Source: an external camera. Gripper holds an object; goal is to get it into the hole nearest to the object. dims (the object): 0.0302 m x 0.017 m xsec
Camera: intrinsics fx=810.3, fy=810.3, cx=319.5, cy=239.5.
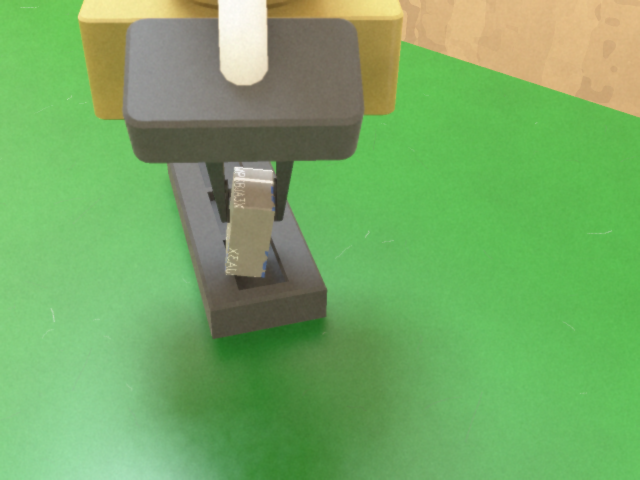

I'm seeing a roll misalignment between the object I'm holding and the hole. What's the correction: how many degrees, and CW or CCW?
13° CCW
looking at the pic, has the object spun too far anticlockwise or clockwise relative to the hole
clockwise
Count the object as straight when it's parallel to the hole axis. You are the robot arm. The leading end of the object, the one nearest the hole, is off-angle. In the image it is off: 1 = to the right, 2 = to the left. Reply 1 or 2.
2
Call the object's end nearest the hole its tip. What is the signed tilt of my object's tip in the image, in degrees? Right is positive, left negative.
-8°
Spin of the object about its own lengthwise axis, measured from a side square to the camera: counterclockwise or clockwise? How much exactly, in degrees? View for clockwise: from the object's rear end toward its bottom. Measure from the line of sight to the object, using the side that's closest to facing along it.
5 degrees counterclockwise
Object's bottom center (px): (244, 255)
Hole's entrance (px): (254, 260)
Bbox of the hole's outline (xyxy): [222, 232, 289, 290]
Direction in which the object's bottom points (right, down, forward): [-0.17, 0.79, 0.60]
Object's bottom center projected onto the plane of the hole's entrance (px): (244, 261)
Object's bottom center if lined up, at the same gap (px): (254, 253)
